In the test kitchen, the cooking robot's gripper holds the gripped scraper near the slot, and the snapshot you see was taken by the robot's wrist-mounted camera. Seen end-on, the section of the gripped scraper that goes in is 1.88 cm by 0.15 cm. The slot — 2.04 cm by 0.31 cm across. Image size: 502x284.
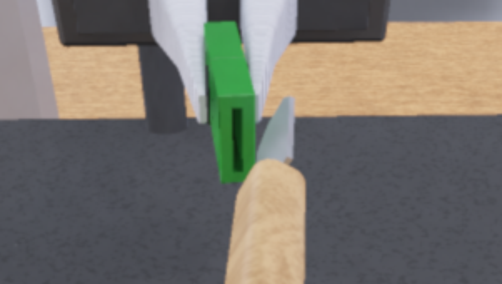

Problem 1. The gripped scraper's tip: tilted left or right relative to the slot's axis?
right
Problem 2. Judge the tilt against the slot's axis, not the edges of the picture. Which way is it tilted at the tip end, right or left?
right
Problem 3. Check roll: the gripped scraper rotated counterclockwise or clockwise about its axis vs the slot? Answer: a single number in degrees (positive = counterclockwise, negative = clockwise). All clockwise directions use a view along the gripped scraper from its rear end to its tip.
-27
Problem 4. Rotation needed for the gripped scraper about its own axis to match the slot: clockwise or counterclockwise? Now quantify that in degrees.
counterclockwise, 27°
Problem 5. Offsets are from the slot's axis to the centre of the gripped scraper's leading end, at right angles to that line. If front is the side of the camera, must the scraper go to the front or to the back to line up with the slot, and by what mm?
To the back, 6.1 mm.
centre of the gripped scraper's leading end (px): x=276, y=112
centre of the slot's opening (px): x=237, y=141
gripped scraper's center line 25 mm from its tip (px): x=273, y=157
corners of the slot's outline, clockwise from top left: x=231, y=108, x=242, y=107, x=243, y=171, x=233, y=172
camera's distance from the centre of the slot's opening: 21.5 cm
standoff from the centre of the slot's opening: 1.8 mm
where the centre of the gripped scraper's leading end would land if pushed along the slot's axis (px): x=275, y=109
